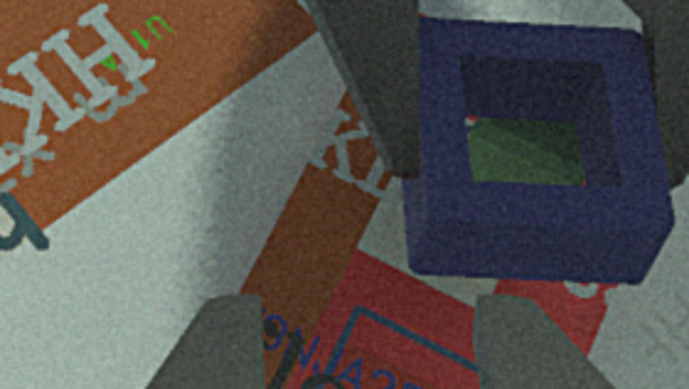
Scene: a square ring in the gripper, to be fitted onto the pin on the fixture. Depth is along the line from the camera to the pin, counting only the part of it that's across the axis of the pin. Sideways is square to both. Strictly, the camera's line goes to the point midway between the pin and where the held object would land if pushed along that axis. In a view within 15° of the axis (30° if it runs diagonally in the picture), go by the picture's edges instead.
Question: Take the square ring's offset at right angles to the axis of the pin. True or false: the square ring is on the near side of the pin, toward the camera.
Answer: True

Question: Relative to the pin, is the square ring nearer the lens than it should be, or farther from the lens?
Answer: Nearer

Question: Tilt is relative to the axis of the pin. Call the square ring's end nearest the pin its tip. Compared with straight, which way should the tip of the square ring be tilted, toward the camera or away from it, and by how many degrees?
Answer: Away from the camera, 9.6°

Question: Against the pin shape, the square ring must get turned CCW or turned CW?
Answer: CW

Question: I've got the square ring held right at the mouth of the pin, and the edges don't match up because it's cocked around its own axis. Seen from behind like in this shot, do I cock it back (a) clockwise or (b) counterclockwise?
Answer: a
